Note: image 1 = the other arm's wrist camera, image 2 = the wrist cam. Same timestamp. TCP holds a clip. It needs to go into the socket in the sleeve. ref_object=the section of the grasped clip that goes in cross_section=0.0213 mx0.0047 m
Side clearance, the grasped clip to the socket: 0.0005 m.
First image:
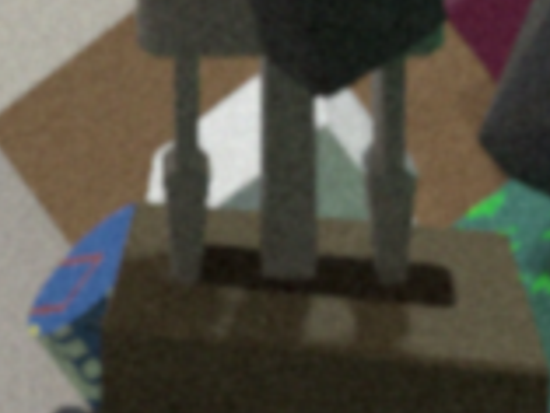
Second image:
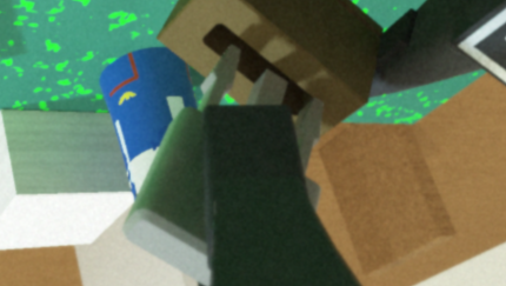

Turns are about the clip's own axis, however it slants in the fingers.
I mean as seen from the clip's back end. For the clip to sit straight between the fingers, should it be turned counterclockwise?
yes
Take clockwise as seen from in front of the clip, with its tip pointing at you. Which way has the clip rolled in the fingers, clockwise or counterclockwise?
counterclockwise
